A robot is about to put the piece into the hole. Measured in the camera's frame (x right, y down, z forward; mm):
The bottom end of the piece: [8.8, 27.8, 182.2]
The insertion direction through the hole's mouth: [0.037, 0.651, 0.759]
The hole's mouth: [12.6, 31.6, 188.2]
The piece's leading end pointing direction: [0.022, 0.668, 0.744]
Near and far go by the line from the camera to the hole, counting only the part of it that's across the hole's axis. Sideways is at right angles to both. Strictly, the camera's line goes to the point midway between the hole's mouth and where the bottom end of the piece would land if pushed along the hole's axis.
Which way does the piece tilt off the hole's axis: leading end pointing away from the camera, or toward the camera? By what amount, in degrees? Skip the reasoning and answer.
Toward, 1°

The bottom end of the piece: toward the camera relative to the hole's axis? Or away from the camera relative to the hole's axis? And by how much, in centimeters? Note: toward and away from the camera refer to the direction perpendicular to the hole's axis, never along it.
Toward, 0.1 cm

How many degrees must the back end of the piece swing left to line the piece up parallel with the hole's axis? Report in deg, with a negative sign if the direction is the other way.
1

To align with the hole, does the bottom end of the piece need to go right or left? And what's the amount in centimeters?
Right, 0.3 cm
